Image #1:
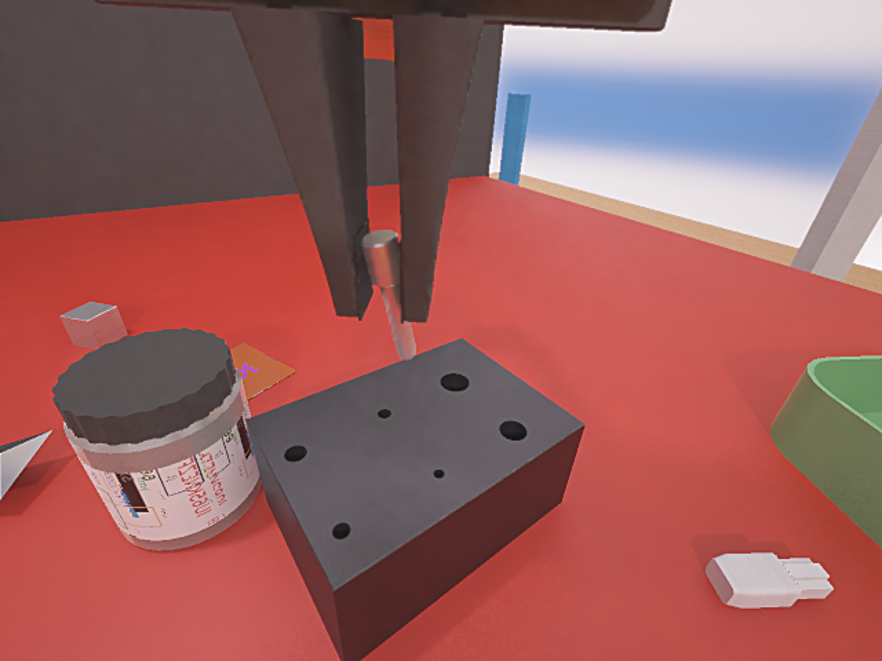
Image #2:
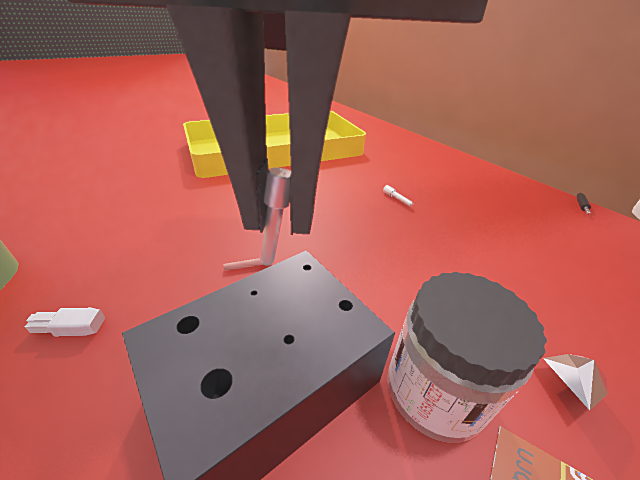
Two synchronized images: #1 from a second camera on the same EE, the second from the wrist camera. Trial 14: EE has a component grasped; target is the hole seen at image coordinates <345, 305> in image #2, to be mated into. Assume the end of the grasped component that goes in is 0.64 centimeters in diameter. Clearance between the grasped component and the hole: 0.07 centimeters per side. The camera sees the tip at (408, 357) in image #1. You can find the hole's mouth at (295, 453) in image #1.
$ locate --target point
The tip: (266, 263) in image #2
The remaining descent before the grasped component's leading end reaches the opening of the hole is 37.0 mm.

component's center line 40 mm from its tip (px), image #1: (381, 246)
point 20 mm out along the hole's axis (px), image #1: (287, 410)
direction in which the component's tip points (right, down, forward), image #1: [0.14, 0.79, 0.60]
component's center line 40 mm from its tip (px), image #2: (280, 179)
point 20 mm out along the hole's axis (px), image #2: (349, 279)
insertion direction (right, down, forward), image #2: [-0.04, 0.79, 0.62]
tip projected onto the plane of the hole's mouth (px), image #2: (271, 316)
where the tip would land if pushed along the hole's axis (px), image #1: (407, 438)
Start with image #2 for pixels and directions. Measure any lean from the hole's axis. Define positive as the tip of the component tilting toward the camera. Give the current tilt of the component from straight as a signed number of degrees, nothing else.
6.2
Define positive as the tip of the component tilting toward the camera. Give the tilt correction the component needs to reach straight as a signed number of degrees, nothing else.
-6.2
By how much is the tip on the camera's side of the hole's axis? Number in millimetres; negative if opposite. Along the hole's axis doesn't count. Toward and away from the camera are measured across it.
8.5
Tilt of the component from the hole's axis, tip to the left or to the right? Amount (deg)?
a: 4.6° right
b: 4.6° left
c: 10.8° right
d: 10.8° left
d
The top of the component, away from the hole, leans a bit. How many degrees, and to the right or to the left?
10.8° to the right
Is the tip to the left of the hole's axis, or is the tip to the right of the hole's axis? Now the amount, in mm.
left, 39.0 mm
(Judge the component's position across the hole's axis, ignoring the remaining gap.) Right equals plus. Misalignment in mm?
-39.0 mm
